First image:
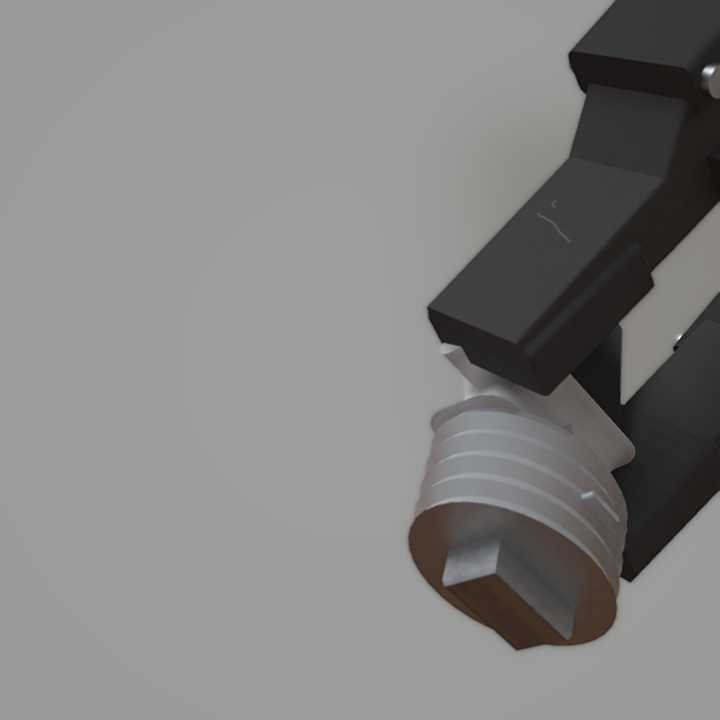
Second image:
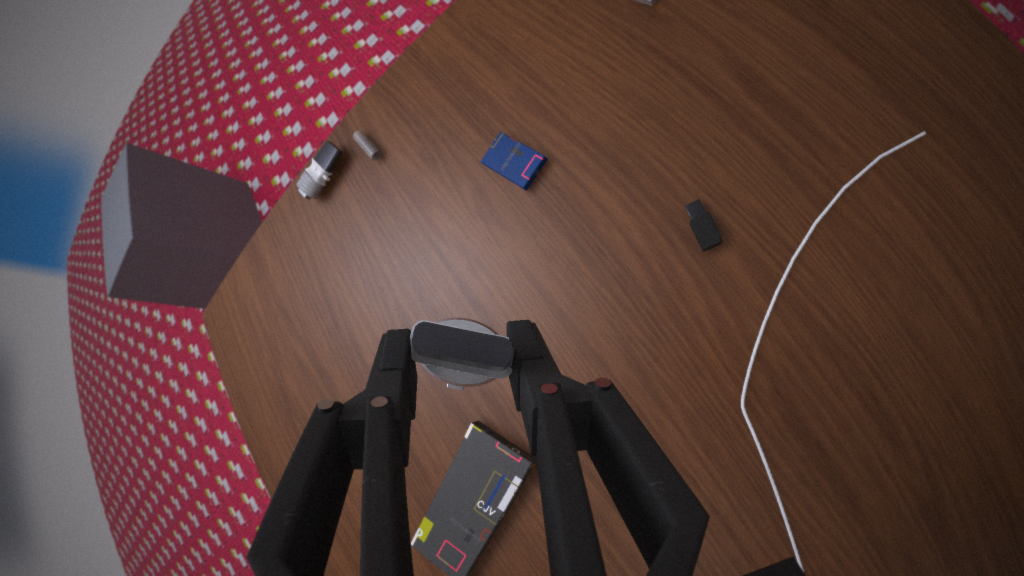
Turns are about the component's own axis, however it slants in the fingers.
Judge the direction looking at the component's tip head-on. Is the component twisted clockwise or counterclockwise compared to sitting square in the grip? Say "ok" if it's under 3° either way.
Counterclockwise

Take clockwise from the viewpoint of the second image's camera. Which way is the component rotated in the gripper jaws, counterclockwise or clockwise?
Clockwise

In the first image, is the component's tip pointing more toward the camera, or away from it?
Toward
